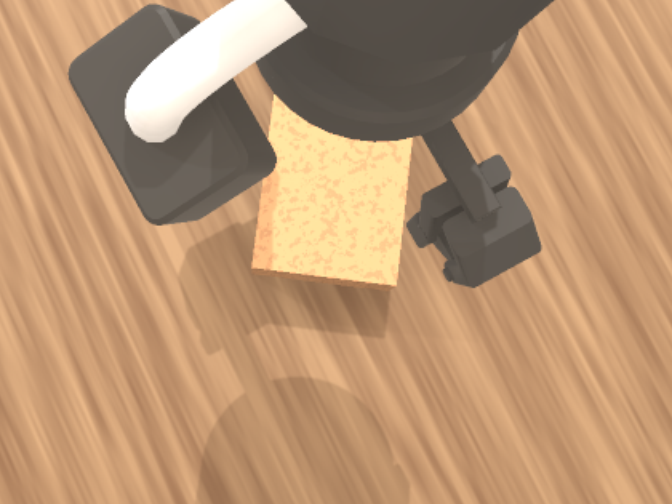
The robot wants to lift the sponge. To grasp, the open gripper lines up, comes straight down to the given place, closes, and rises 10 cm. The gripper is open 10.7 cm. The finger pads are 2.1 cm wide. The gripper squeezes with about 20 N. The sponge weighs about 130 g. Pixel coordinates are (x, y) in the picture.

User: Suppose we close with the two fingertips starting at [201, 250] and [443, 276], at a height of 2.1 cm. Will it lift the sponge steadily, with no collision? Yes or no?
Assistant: Yes
